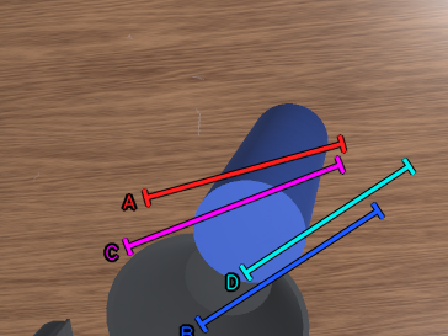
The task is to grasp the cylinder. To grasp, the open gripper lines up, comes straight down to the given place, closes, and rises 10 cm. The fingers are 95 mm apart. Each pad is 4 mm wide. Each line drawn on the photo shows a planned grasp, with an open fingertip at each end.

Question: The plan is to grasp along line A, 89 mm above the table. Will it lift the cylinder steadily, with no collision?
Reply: No.
